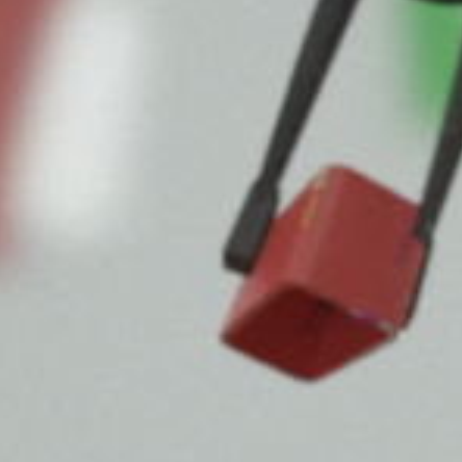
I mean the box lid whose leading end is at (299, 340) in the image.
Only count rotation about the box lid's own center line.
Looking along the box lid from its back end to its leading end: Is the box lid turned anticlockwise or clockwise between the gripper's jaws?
Anticlockwise
